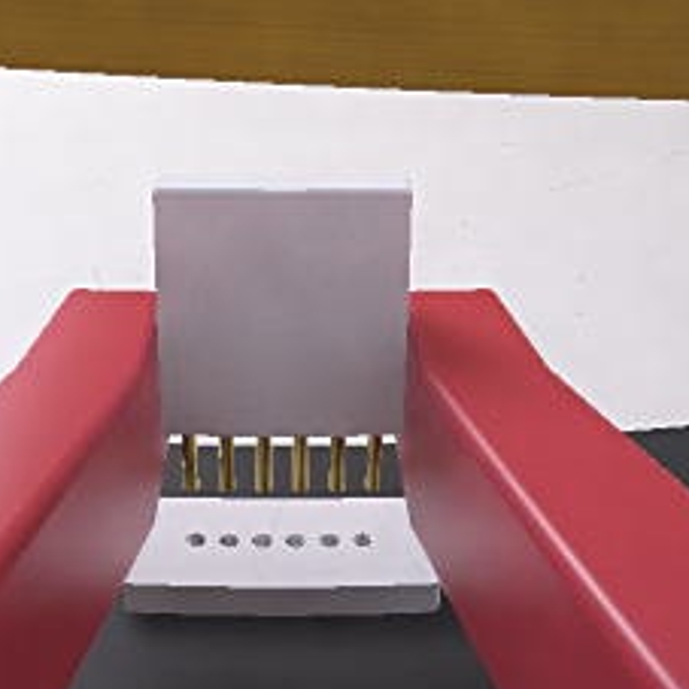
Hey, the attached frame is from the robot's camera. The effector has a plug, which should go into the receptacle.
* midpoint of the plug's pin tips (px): (282, 488)
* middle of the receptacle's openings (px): (279, 540)
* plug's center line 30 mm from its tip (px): (282, 199)
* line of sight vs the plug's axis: 56.0°
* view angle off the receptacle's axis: 50.9°
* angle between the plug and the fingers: 91.5°
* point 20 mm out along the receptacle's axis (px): (279, 383)
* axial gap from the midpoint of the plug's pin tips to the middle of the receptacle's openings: 11.1 mm

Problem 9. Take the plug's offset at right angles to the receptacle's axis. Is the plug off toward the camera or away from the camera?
toward the camera

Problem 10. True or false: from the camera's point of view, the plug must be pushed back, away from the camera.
True

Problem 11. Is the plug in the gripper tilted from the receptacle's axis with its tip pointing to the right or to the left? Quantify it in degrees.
0.0°
